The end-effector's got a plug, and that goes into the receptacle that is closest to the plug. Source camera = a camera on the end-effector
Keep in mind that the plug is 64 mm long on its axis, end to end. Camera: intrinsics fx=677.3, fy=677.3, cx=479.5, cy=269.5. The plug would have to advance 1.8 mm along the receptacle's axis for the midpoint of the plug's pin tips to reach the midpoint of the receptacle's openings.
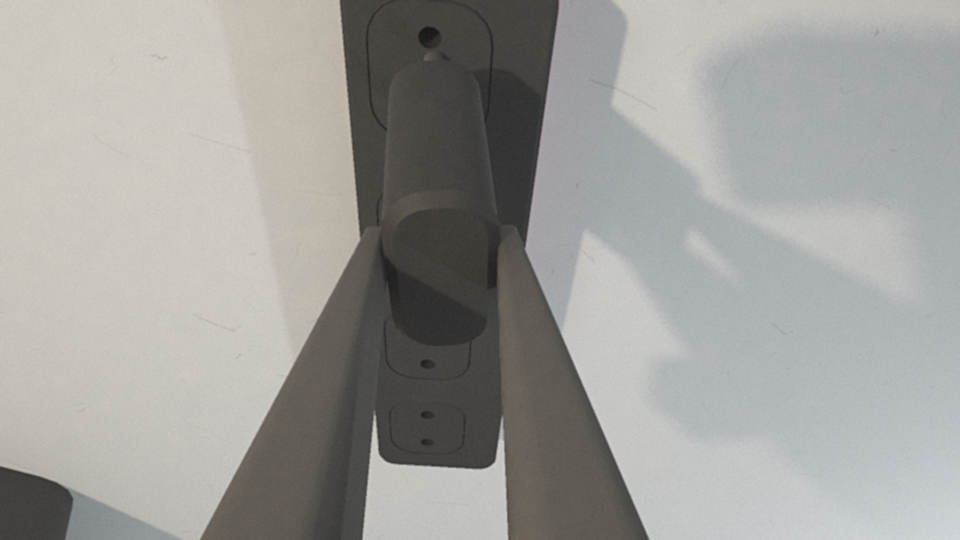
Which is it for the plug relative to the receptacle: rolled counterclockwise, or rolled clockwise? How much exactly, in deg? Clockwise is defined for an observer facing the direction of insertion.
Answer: 3 degrees counterclockwise
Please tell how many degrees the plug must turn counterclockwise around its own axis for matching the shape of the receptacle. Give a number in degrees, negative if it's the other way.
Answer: -3
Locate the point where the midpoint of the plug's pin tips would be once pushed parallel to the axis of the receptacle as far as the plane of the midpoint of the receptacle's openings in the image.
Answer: (435, 93)
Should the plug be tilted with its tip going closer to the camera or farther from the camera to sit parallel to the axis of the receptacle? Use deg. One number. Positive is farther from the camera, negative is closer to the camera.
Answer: -1
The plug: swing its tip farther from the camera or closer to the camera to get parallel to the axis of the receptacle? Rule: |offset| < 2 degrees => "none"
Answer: none
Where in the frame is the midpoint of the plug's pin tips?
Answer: (435, 96)
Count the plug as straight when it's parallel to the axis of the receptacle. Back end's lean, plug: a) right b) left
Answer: a
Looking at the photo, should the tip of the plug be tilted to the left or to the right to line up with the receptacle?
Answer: To the right.
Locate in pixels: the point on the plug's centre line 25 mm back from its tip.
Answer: (437, 155)
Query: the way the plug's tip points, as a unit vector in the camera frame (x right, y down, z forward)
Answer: [-0.07, -0.69, 0.73]
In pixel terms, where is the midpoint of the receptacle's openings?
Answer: (429, 76)
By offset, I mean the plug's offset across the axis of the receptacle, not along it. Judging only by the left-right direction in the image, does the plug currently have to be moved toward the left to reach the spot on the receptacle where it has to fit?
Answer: Yes
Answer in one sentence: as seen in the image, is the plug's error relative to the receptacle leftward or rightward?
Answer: Its error is rightward.
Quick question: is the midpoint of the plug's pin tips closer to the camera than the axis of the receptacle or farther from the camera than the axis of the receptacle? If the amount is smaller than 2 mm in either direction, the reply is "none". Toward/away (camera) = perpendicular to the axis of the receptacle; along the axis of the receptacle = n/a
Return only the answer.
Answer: Farther
